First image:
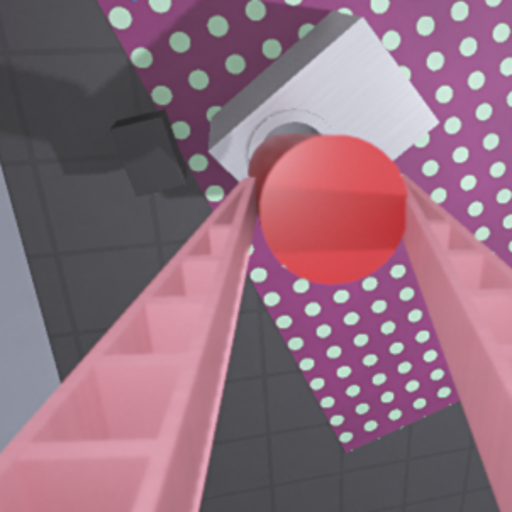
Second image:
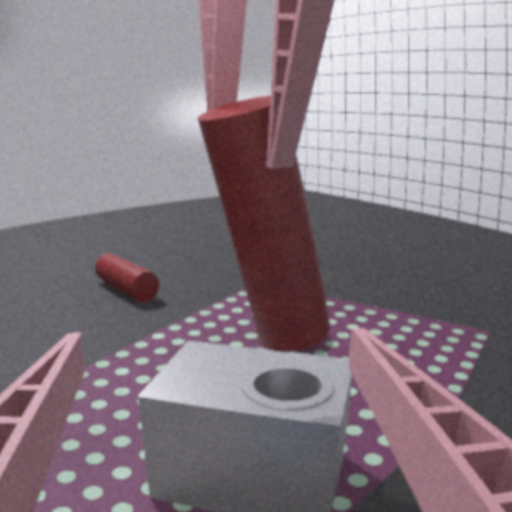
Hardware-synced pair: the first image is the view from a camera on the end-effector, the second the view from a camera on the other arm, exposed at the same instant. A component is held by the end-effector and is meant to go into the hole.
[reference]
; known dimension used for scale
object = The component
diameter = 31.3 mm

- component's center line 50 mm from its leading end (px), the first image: (304, 185)
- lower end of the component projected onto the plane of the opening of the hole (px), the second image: (291, 392)

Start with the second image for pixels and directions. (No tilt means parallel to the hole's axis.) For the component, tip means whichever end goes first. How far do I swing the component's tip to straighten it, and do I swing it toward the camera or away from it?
11°, toward the camera

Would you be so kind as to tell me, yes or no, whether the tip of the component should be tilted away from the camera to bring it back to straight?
No
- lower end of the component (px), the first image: (287, 172)

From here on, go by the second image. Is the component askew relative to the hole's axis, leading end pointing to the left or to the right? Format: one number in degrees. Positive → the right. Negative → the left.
+12

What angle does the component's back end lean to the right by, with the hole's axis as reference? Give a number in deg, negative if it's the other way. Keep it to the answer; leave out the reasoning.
-12
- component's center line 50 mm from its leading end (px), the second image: (269, 221)
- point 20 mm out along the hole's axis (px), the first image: (300, 170)
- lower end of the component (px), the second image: (294, 329)
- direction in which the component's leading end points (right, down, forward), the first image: [-0.18, -0.08, 0.98]

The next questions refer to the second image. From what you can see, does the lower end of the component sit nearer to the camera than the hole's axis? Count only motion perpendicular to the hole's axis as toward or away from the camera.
yes

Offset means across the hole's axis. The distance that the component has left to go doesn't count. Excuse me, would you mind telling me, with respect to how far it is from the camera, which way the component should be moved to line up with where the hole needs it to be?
Farther from the camera
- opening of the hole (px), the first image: (293, 154)
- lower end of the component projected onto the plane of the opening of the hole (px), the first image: (278, 148)
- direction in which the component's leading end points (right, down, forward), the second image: [0.26, 0.82, 0.51]
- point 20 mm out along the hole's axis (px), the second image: (289, 343)
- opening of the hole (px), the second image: (287, 383)
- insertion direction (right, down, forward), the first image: [-0.19, -0.36, 0.91]
